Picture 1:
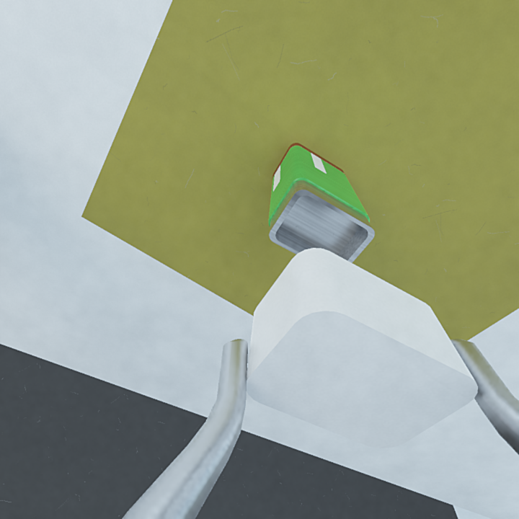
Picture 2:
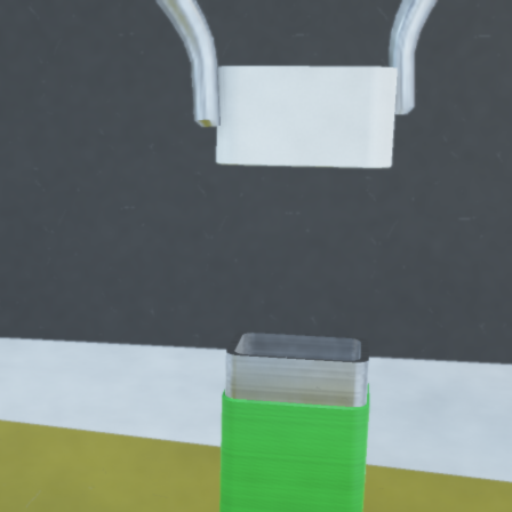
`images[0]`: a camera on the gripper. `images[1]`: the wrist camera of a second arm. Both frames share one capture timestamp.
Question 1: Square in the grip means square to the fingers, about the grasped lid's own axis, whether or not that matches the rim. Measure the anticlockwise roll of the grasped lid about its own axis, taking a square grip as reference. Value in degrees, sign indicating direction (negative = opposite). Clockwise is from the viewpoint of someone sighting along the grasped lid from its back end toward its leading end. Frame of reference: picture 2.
-29
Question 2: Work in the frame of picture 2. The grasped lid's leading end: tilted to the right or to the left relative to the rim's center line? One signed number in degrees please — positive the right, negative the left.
0
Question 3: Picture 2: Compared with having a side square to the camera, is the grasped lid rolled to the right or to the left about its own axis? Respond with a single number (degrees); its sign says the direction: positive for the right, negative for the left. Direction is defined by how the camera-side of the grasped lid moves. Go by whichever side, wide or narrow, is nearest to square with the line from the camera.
-3
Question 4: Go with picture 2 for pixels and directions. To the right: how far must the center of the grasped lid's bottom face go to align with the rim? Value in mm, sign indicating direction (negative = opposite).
1
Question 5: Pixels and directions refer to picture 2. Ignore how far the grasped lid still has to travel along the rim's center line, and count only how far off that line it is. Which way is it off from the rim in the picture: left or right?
Left
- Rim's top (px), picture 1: (321, 235)
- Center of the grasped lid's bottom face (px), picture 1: (340, 317)
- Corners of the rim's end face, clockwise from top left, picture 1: (299, 186), (378, 232), (339, 277), (265, 238)
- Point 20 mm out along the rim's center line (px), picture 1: (325, 256)
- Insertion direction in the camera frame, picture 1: [0.07, -0.52, 0.85]
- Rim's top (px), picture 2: (299, 345)
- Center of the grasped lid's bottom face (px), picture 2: (304, 162)
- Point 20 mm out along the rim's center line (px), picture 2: (301, 284)
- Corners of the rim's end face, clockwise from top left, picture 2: (237, 330), (368, 337), (369, 363), (223, 354)
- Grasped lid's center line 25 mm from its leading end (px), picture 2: (308, 76)
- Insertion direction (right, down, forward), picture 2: [-0.02, 0.97, 0.25]
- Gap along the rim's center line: 58 mm
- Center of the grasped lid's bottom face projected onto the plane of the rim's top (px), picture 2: (296, 345)
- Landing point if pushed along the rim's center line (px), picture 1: (322, 235)
